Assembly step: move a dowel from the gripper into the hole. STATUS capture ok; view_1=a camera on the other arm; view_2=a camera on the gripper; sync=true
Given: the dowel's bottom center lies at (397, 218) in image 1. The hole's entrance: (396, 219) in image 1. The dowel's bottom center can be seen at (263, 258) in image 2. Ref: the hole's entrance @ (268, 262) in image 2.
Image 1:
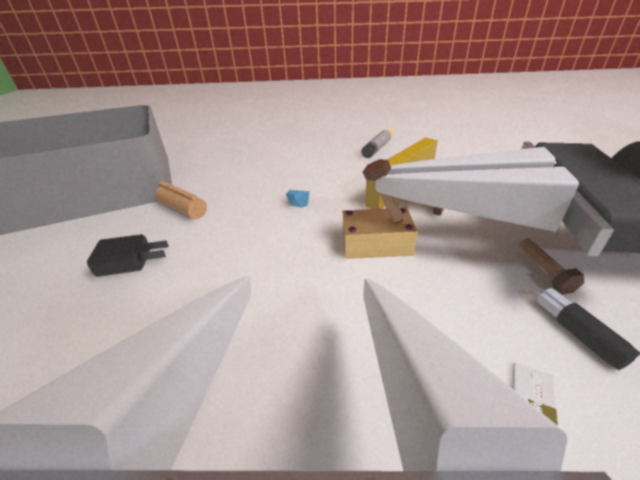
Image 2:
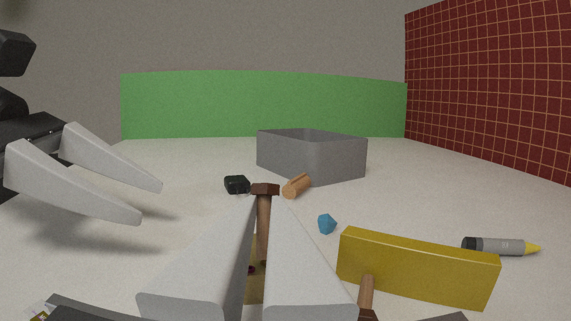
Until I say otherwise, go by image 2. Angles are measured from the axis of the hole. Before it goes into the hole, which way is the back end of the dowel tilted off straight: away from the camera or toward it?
The back end is tilted 25° away from the camera.

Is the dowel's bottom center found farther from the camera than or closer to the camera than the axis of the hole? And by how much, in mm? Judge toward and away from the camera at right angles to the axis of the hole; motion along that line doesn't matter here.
0 mm

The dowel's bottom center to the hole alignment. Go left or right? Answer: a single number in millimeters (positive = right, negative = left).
+3

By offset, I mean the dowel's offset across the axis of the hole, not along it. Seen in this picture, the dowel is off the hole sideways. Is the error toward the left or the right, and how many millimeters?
Toward the left, 3 mm

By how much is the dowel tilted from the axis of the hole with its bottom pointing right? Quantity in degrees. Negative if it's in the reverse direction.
-1

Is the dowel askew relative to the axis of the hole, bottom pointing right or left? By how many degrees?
1 deg left

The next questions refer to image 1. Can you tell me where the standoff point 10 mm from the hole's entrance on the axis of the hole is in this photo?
(397, 208)

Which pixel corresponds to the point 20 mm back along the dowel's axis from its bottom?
(388, 197)

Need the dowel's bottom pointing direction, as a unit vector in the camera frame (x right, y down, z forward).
[0.43, 0.76, 0.49]

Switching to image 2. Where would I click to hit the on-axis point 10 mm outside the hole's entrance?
(268, 249)

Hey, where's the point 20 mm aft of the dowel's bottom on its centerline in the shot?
(263, 227)

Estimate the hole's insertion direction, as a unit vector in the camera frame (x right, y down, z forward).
[-0.03, 0.98, 0.22]

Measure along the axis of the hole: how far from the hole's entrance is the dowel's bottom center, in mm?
3 mm

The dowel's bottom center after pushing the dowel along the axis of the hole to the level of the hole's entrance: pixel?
(263, 262)

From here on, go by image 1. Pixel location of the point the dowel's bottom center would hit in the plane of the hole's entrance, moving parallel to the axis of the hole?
(396, 221)

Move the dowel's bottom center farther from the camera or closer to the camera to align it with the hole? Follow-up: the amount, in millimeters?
3 mm farther

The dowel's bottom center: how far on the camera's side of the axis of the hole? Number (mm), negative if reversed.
+3
